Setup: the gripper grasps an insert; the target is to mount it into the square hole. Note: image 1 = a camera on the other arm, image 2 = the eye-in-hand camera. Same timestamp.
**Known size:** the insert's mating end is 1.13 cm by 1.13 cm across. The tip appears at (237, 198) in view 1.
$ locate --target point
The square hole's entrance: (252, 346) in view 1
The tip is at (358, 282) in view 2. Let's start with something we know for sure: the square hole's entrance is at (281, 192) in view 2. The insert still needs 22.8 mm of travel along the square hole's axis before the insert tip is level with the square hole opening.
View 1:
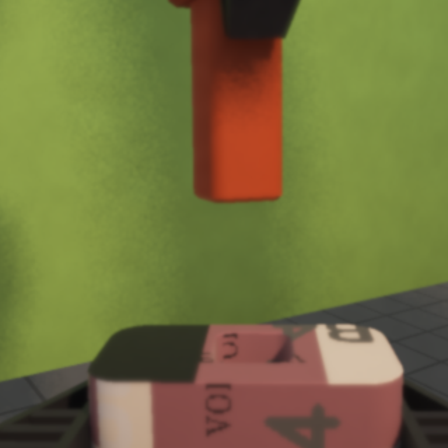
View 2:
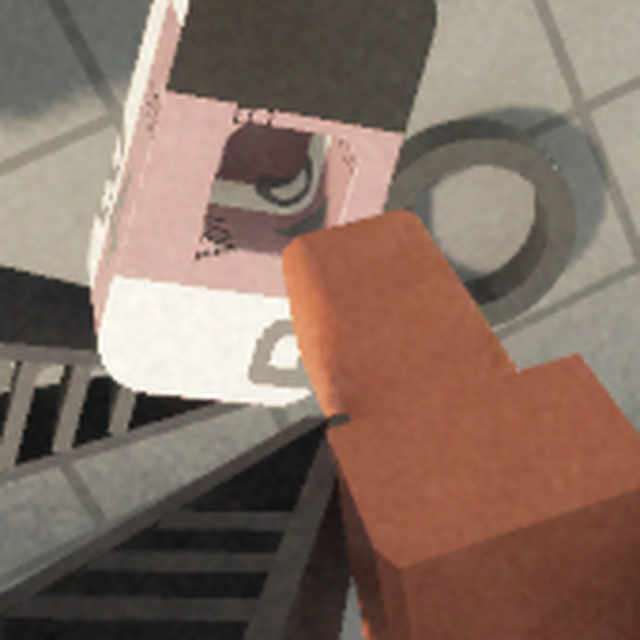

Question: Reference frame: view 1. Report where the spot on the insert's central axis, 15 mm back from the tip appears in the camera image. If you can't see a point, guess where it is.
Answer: (236, 97)
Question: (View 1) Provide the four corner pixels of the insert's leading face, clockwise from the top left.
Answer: (195, 197), (253, 194), (280, 200), (217, 203)
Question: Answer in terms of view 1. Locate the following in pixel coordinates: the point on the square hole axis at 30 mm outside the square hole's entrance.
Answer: (251, 150)
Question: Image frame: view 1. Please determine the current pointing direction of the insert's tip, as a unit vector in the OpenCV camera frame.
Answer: [0.00, 0.99, 0.13]
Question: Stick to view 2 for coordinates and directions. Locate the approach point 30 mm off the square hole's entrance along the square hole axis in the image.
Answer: (349, 351)
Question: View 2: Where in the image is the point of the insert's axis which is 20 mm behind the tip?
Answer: (428, 417)
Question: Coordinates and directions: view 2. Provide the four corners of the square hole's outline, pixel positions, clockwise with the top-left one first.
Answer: (233, 118), (363, 141), (327, 262), (198, 244)
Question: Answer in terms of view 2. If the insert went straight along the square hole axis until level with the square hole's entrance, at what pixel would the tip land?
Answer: (305, 172)
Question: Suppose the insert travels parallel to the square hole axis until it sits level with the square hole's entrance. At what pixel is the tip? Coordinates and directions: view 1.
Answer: (238, 342)
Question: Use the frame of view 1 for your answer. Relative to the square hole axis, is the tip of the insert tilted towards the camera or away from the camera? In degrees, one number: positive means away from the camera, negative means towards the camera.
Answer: -1
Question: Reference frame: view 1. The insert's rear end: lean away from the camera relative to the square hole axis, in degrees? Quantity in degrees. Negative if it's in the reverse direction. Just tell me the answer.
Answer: 1
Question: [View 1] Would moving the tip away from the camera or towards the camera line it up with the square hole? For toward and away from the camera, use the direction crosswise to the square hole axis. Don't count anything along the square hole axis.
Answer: Towards
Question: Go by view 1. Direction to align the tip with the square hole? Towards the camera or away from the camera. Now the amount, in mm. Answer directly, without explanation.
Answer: 1.7 mm towards
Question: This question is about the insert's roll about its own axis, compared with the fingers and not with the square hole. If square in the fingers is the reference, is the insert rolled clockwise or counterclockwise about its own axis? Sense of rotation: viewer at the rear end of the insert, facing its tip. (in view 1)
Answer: Counterclockwise
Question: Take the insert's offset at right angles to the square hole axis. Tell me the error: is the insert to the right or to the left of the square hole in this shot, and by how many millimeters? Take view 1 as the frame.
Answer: To the left, 2.2 millimeters
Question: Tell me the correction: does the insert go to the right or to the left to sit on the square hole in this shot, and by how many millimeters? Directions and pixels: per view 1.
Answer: To the right, 2.2 millimeters
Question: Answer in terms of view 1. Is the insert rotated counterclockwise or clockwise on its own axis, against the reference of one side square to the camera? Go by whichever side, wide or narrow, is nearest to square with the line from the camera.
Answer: Counterclockwise
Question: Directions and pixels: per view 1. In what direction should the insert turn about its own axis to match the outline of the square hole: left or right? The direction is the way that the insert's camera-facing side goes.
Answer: Left
